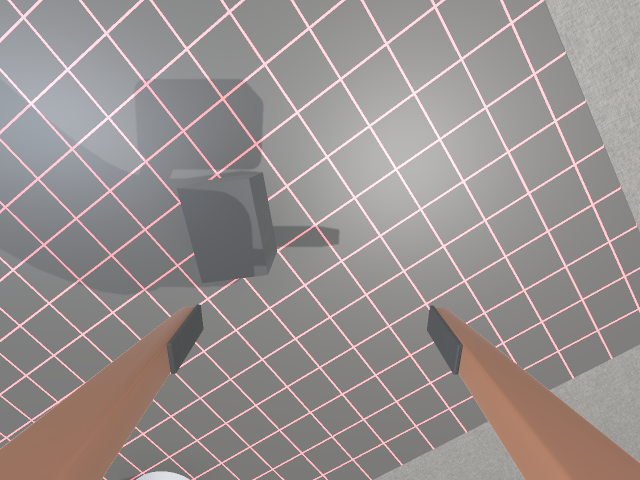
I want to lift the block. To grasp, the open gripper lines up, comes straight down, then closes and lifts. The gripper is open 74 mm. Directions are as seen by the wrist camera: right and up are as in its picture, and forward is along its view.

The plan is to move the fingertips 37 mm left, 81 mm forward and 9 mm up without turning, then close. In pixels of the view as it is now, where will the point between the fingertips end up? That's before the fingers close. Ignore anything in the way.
[255, 268]

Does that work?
No.
